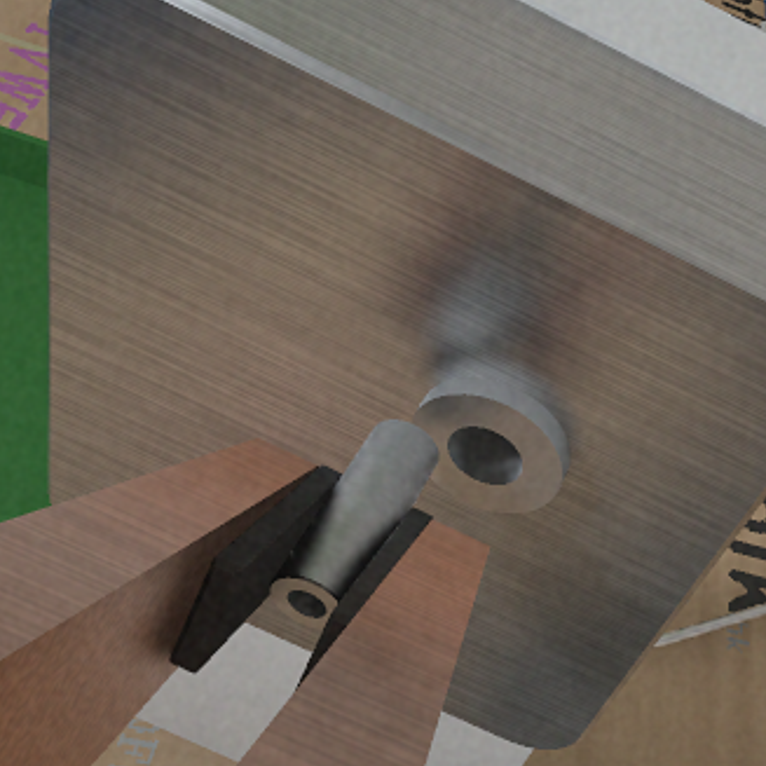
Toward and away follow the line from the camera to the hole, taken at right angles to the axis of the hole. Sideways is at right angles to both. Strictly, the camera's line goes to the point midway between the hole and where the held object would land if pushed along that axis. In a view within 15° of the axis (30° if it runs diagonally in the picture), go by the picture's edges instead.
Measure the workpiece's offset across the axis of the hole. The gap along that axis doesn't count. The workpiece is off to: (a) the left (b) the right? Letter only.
a
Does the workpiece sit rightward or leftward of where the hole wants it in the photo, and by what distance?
Leftward, 7 mm
